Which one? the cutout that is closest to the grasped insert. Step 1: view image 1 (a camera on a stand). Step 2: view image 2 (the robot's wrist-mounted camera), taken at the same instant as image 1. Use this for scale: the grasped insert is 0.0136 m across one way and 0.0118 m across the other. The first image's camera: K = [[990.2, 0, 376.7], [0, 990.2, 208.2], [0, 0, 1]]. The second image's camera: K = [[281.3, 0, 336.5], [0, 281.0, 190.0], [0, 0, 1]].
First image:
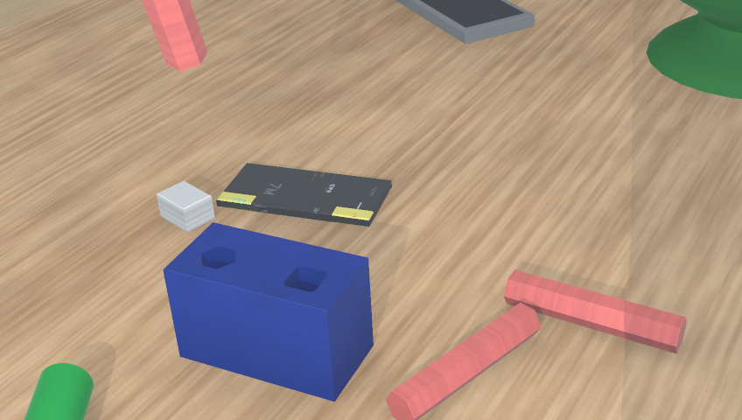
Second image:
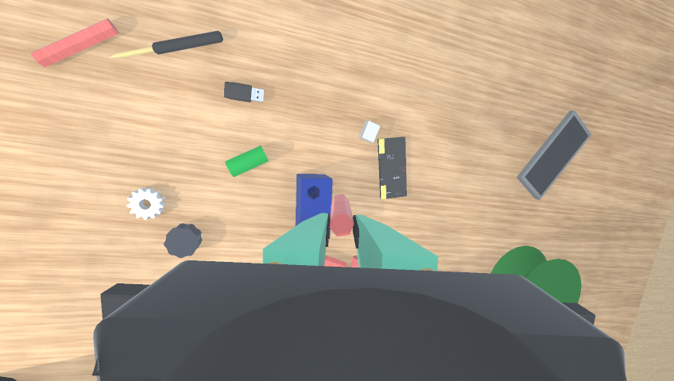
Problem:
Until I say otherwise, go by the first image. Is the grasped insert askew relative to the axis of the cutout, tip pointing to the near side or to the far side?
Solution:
Far side

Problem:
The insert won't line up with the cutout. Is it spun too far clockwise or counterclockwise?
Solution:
It's spun 18.7° too far clockwise.

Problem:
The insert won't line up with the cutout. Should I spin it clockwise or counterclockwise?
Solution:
Spin it 18.7° counterclockwise.

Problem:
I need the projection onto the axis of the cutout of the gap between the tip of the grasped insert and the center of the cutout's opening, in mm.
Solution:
71.1 mm

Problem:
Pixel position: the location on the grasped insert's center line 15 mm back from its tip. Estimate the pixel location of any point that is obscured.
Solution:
[172, 19]

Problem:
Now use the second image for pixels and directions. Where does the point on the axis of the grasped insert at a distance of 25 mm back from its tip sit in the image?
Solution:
[340, 209]

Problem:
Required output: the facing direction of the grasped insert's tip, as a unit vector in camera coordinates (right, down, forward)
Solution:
[0.00, -0.15, 0.99]

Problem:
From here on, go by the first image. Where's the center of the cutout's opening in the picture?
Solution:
[217, 257]

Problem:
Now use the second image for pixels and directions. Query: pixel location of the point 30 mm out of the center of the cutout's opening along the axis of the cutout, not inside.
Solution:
[319, 198]

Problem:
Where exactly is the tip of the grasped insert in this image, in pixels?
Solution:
[340, 202]

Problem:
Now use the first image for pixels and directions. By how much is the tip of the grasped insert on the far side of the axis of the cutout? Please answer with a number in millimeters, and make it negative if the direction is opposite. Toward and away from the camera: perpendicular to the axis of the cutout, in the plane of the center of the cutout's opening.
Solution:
9.8

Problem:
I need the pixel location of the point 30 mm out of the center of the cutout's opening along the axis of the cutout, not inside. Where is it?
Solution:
[206, 183]

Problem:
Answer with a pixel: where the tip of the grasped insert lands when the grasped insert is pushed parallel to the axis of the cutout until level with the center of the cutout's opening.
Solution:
[216, 242]

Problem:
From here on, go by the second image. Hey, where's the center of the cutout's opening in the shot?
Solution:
[313, 192]

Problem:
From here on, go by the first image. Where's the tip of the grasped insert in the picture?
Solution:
[187, 58]

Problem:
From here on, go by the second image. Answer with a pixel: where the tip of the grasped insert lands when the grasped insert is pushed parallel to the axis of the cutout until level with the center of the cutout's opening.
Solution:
[321, 187]

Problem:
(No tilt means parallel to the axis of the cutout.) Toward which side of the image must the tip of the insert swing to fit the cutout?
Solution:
Left

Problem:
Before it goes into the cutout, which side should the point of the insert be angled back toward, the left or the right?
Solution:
It should be angled back toward the left.
